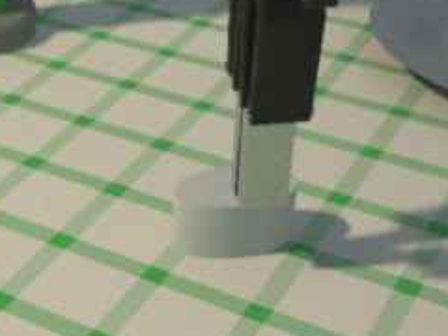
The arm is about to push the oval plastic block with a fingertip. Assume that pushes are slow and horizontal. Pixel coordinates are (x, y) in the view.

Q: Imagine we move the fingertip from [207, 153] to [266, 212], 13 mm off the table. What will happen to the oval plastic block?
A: It slides, and turns clockwise by about 30° (seen from above).
